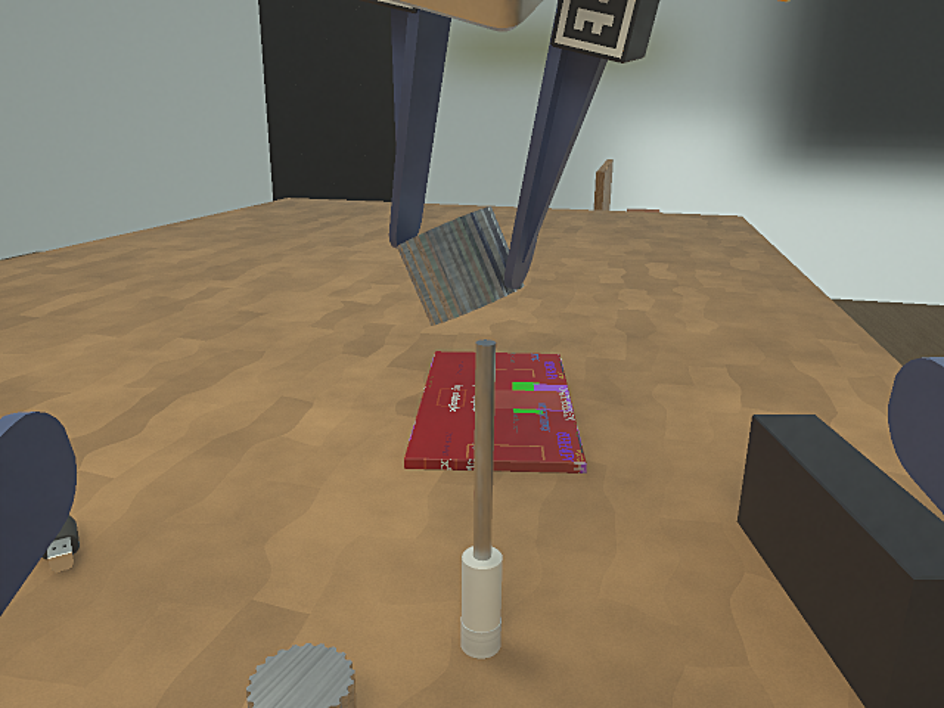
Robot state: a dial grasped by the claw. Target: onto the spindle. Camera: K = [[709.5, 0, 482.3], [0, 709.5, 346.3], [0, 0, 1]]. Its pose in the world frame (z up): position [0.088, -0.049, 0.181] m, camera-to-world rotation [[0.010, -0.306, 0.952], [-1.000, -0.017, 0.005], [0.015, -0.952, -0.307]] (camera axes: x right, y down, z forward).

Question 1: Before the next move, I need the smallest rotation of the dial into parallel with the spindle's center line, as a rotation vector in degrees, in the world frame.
[24, -10, 0]
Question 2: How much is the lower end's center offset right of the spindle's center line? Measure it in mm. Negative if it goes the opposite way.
-2.5
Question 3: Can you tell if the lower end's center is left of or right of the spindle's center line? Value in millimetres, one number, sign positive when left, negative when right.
2.5
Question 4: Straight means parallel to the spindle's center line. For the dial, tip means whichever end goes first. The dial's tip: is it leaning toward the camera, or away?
toward
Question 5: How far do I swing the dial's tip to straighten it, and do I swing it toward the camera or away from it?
11°, away from the camera
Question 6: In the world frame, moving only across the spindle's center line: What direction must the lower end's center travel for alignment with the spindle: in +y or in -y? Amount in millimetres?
-y, 2.5 mm
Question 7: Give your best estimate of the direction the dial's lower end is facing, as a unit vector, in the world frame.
[-0.16, -0.41, -0.90]
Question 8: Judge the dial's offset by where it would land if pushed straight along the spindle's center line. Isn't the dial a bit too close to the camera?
Yes
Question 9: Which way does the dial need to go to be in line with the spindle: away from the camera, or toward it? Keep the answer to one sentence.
It needs to go away from the camera.
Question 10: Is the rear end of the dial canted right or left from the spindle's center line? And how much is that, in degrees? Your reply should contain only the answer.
Left, 24°
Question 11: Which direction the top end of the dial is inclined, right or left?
It is inclined to the left.
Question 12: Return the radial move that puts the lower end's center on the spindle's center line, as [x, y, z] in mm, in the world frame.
[2.8, -2.5, 0.0]
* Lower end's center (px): (477,305)
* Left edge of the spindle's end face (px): (475,342)
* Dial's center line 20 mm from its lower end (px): (449,239)
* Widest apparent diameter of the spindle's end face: 20 px
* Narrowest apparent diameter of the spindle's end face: 6 px
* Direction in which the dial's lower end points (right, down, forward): [0.39, 0.91, 0.12]
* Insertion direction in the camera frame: [-0.01, 0.95, 0.31]
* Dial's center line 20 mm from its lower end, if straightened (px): (478,234)
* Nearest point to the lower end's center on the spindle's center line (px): (486,303)
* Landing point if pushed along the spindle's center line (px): (477,345)
